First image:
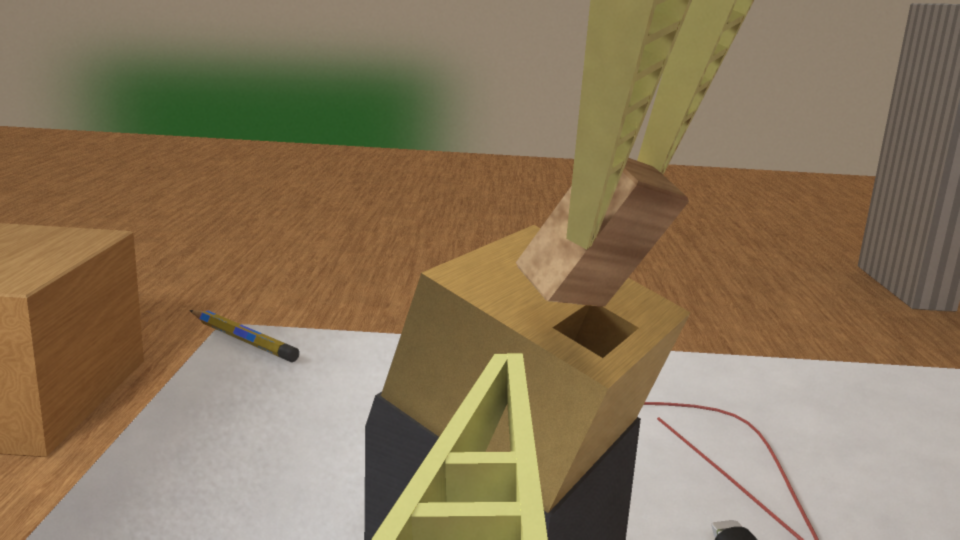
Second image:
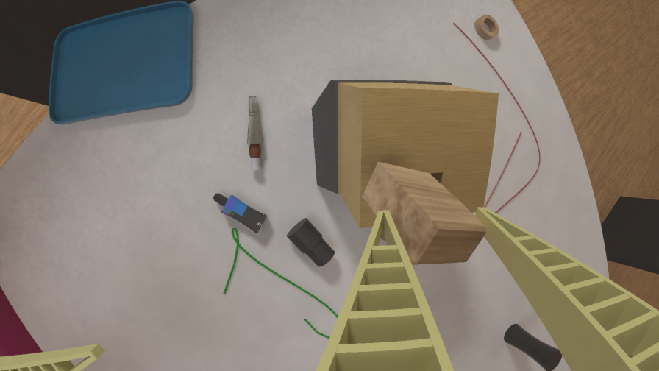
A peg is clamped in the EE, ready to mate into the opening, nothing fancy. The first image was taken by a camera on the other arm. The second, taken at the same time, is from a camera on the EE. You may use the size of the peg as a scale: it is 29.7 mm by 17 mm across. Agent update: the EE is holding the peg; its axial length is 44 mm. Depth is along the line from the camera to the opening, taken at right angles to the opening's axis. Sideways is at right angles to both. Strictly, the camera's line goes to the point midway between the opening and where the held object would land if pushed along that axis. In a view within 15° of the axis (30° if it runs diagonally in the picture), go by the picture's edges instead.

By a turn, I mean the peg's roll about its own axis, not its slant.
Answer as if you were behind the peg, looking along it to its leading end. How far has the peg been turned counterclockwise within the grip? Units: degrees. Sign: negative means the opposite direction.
-22
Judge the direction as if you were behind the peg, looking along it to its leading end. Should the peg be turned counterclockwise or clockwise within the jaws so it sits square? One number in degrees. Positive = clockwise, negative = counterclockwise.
-22
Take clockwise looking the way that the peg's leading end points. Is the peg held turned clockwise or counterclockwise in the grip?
clockwise
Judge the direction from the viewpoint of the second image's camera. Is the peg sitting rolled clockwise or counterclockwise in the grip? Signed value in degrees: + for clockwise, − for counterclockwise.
+22
